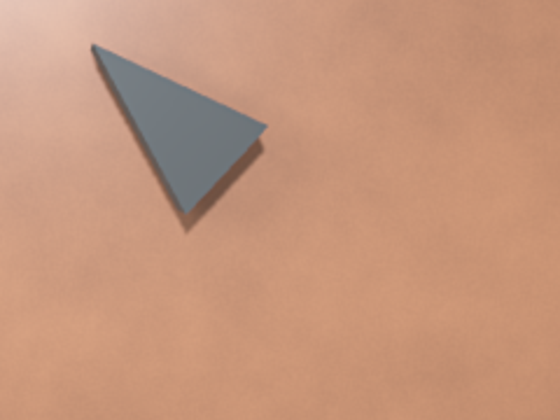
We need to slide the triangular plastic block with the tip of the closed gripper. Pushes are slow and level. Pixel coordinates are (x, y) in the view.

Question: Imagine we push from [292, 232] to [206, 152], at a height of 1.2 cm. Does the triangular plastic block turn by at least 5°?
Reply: No
